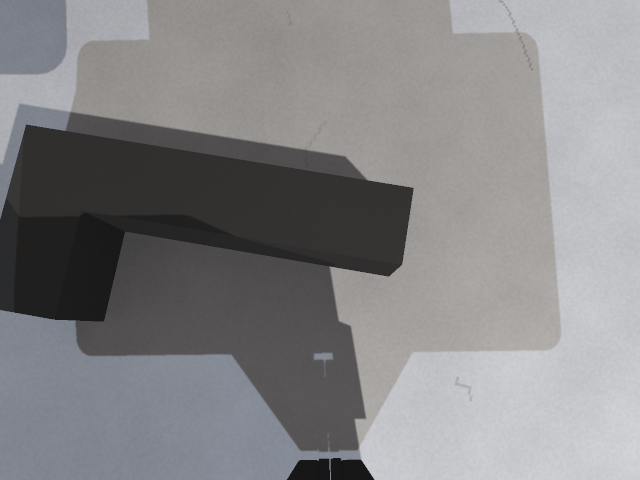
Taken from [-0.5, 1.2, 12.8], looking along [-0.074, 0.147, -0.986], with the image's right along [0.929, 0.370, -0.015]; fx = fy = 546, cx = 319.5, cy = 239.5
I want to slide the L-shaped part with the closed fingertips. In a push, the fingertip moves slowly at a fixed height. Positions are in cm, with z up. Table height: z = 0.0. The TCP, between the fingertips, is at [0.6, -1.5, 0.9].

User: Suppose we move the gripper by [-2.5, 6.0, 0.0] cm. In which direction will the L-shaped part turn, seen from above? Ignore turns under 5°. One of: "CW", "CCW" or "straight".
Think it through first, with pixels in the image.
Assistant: The push goes from [330, 473] to [326, 173].
In the image, it goes mostly up.
The center of mass is at [186, 218]. Projected to the push's height, it's at [189, 221].
The push's line passes right of the center of mass.
Pushing up, right of the center of mass, turns it counterclockwise.
Answer: CCW

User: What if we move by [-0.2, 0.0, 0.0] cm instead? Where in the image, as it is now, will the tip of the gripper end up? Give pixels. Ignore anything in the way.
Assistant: [322, 470]
